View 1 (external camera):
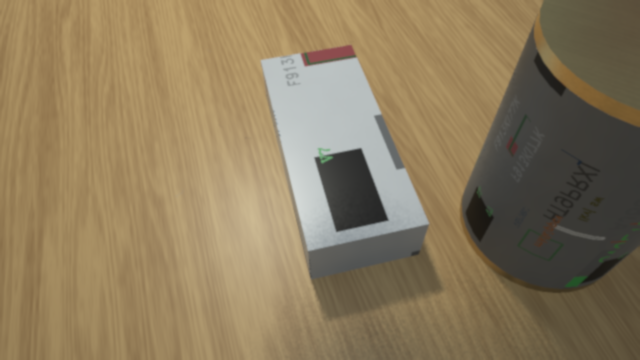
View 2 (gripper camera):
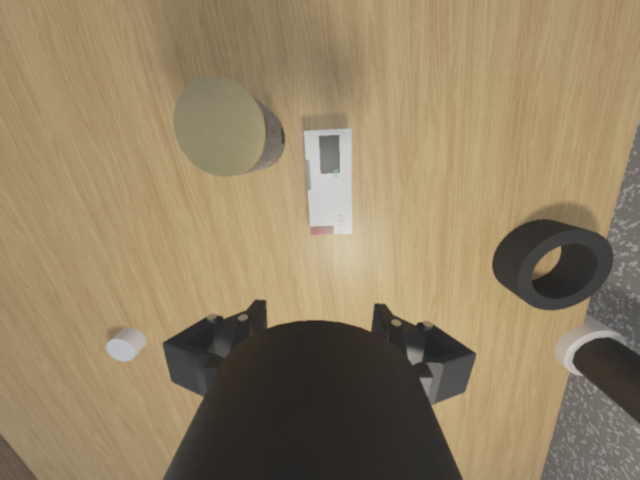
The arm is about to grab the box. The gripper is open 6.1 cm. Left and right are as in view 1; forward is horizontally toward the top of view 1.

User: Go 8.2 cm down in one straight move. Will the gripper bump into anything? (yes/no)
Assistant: no
